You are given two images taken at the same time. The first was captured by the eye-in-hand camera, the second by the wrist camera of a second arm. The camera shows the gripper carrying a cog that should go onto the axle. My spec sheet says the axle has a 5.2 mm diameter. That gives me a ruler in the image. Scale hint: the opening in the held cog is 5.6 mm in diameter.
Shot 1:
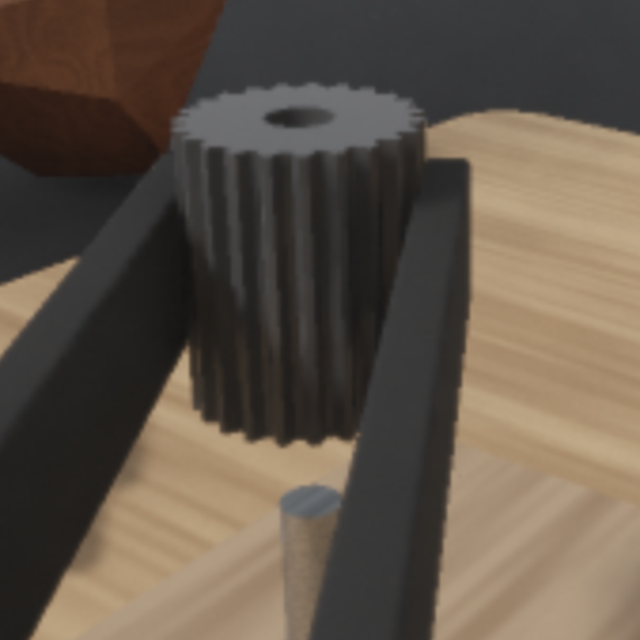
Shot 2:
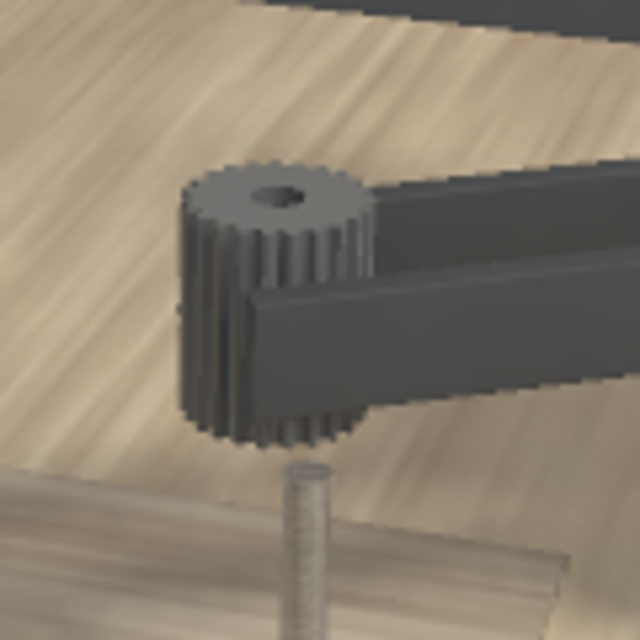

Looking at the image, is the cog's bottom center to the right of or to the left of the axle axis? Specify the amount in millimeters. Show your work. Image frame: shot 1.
Bottom at (311, 388), axle at (310, 501)
Gap along the axis ≈ 8.4 mm
Pushed straight on, it lands at (315, 474)
Its miss has a component of 5.9 px right
Scale that way ≈ 11.94 px/mm
Offset = 5.9 / 11.94 = 0.5 mm
So: right, 0.5 mm
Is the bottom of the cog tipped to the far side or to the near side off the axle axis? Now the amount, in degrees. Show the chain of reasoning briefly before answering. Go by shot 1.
If it were straight, the cog would be seen about 63° from end-on
It's seen about 63° from end-on
Its upper end leans 63 - 63 = 0°
So: 0°
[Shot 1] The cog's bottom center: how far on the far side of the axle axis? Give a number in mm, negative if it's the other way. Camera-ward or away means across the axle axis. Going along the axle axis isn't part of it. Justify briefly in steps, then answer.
Shot 1: bottom at (311, 388), axle at (310, 501)
Shot 2: bottom at (273, 406), axle at (308, 471)
Let g be the gap along the axis, d the offset away from shot 1's camera, and s the offset to the right in shot 1
s ≈ 0.5 mm
In shot 1 it looks 9.3 mm out along the axis: 0.85 g + 0.53 d = 9.3
In shot 2 it looks -3.8 mm across the axis (right is positive): -0.87 d - 0.49 s = -3.8
Solving: g = 8.4 mm, d = 4.1 mm
So: +4.1
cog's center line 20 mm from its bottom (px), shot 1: (301, 164)
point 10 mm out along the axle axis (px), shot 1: (305, 394)
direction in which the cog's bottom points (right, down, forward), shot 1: [-0.01, 0.94, 0.33]
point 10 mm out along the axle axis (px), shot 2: (310, 387)
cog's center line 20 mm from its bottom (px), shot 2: (277, 231)
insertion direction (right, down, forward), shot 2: [0.02, 0.92, 0.39]
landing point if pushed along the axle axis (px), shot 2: (271, 476)
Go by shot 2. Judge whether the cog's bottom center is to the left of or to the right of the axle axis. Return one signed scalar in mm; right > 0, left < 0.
-3.9
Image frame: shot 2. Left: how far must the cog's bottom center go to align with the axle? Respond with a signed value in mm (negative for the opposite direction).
-3.9
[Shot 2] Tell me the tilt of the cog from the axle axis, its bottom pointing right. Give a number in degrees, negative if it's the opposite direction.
0
